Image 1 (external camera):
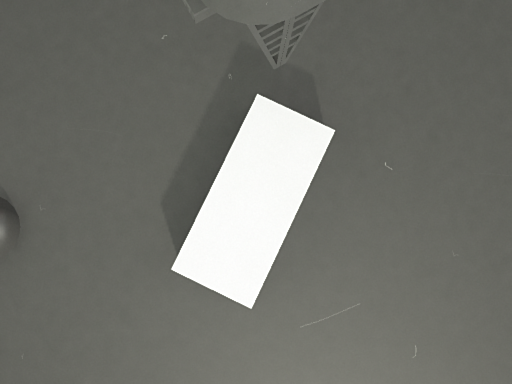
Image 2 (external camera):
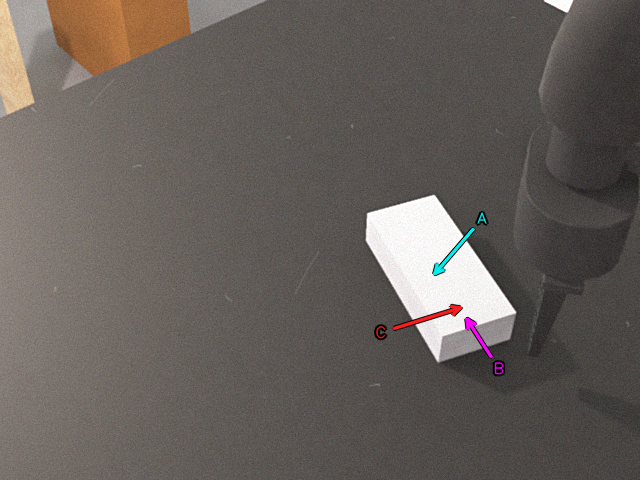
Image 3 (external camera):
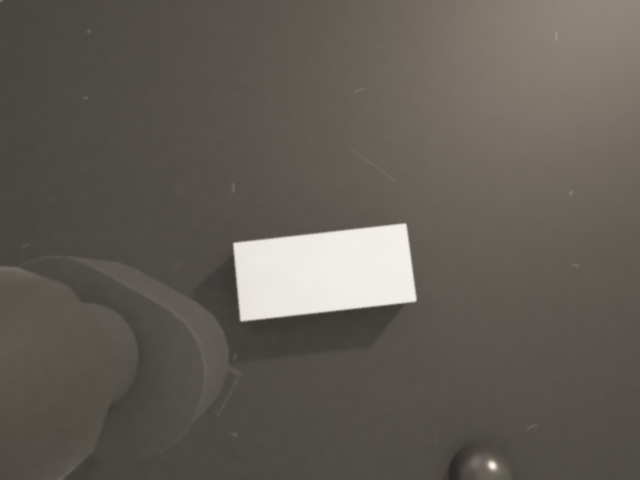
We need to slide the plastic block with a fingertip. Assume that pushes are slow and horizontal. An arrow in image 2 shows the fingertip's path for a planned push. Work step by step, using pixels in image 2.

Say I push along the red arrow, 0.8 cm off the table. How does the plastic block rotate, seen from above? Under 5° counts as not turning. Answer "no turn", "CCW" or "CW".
Center of mass: [436, 274]
Path: [394, 328] to [460, 307]
Looking along the push, its line passes 3.1 cm right of the center of mass.
Pushing on the right turns it counterclockwise.
Answer: CCW
